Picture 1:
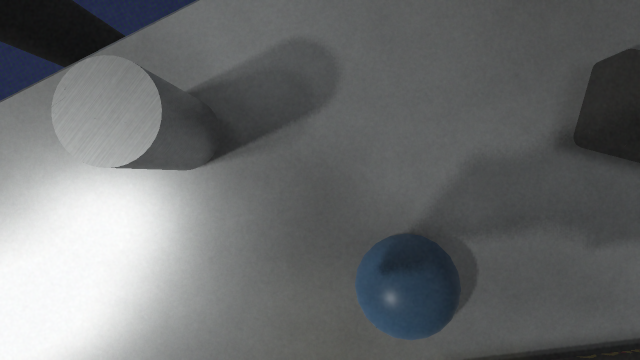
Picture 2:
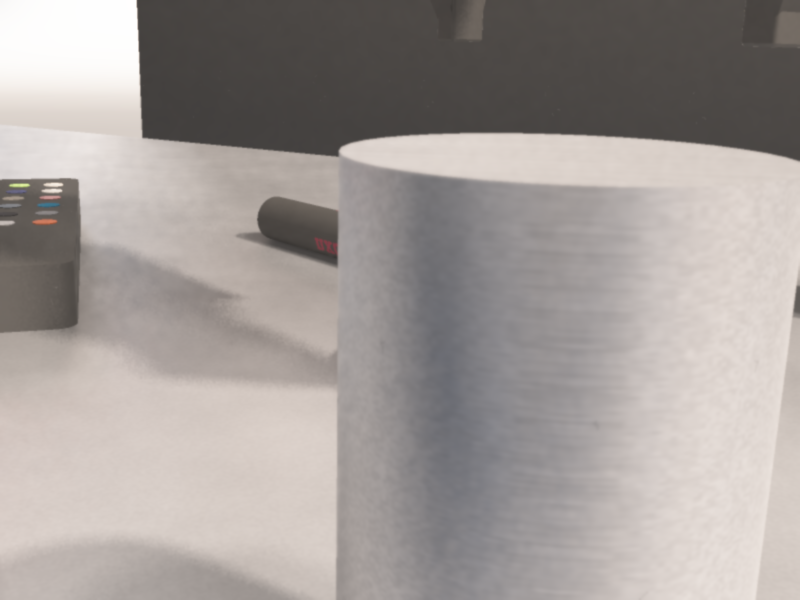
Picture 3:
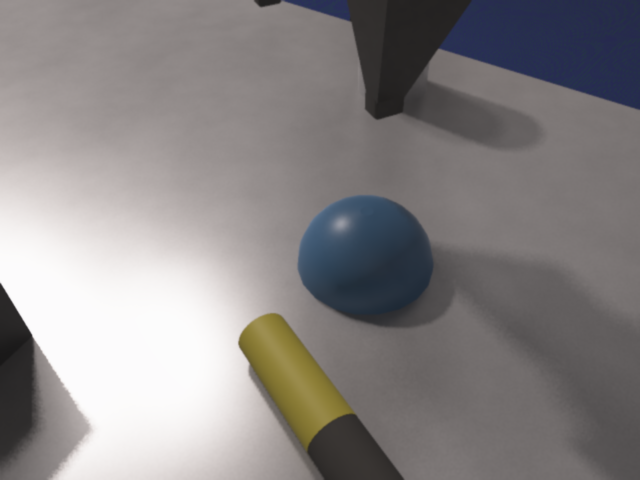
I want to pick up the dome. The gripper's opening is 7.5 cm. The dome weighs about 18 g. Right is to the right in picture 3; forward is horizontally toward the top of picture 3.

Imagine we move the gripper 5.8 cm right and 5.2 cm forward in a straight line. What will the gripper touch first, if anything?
Nothing
